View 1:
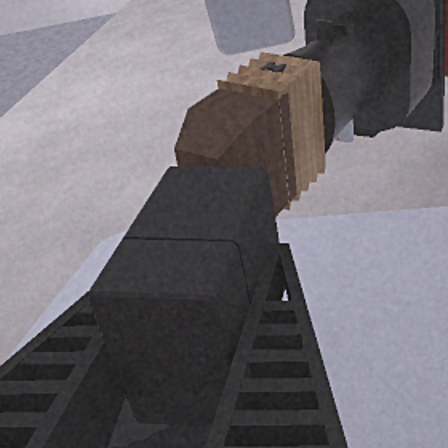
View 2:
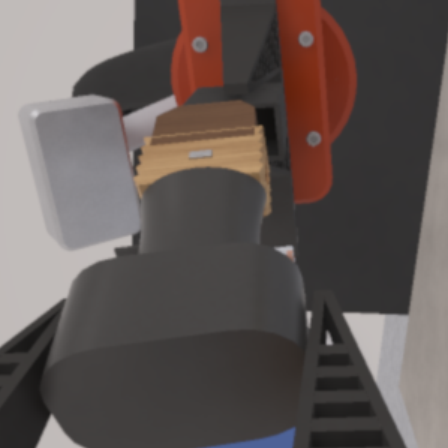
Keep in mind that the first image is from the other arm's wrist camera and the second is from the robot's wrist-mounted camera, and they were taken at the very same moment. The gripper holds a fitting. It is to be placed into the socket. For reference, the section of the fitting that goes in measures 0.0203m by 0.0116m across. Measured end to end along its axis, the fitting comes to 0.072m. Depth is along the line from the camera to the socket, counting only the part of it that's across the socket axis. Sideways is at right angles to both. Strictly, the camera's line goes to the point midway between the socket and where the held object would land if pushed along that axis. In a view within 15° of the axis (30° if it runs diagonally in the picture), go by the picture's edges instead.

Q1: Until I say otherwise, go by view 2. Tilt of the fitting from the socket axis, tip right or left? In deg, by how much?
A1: Left, 12°

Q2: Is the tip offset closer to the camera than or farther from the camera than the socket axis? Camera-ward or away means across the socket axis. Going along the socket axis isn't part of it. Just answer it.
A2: Closer

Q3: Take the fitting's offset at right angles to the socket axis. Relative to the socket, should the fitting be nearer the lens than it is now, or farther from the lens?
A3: Farther

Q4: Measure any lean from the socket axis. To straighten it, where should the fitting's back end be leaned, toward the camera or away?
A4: It should be leaned toward the camera.

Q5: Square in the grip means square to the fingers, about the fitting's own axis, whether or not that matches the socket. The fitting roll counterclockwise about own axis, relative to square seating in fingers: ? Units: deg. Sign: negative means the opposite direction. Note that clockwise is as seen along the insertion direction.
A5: -1

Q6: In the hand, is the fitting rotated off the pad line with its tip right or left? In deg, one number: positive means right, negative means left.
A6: -8

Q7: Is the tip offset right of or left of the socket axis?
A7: Left

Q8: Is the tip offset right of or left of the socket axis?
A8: Left
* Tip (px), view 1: (202, 192)
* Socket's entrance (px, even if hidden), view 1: (230, 229)
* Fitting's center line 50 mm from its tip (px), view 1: (344, 71)
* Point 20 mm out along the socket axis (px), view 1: (262, 157)
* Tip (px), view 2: (212, 118)
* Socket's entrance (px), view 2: (232, 134)
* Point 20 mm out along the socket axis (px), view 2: (222, 159)
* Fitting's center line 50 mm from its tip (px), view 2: (197, 280)
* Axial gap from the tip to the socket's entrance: 5 mm
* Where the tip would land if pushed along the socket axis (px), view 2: (215, 113)
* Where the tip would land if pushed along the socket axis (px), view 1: (192, 211)

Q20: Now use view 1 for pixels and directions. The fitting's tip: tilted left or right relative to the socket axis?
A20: Left

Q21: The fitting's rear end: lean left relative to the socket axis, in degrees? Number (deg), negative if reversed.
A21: -17
